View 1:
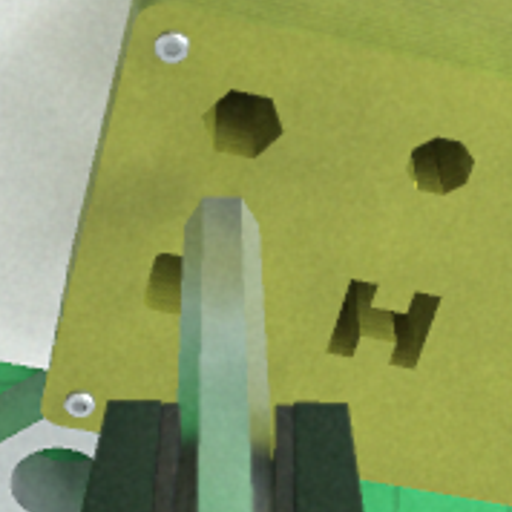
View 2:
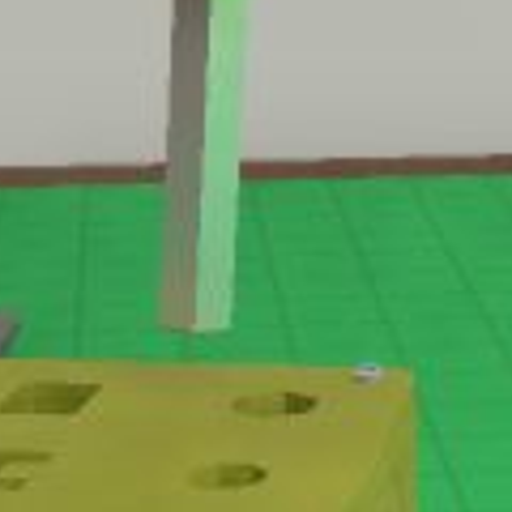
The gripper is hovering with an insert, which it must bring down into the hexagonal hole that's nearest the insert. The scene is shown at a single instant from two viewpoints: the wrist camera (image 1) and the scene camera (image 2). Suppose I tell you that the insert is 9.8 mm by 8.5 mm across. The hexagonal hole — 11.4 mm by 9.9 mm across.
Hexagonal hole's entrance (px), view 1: (242, 124)
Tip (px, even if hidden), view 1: (221, 223)
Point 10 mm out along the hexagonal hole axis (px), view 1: (242, 165)
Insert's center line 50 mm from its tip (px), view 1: (223, 480)
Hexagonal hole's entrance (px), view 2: (275, 404)
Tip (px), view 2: (194, 324)
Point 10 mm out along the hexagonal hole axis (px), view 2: (272, 325)
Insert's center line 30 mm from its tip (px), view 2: (206, 79)
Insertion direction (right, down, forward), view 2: [-0.02, 0.95, 0.30]
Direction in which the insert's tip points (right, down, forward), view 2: [-0.11, 0.95, 0.31]
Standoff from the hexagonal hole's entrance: 10 mm
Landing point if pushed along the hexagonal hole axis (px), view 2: (198, 401)
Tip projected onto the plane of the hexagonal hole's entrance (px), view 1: (223, 182)
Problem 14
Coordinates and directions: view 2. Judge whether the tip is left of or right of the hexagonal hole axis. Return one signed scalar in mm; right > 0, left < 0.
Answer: -9
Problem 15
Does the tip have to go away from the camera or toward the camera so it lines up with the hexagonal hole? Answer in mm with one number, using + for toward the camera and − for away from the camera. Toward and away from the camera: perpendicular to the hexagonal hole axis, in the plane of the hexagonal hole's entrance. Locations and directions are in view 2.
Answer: 3
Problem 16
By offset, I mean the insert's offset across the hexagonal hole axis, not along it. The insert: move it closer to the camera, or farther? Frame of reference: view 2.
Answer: Closer
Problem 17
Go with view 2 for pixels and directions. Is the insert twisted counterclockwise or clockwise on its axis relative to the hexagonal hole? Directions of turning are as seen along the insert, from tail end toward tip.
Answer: Counterclockwise
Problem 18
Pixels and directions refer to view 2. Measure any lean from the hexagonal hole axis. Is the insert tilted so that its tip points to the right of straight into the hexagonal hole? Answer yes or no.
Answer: no
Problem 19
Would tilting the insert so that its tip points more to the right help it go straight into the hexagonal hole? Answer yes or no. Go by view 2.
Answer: yes
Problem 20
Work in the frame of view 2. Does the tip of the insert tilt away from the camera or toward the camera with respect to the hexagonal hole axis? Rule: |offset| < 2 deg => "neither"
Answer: neither
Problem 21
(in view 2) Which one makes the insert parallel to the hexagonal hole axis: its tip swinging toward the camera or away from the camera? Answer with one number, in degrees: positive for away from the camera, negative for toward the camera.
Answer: -1
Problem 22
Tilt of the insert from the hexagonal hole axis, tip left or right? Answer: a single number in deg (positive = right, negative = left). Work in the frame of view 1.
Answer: -1
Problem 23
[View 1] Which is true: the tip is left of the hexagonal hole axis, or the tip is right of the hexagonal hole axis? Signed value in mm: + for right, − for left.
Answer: -2
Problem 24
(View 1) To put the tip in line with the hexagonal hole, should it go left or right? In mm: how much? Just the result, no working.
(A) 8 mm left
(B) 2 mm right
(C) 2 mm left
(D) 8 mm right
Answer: B
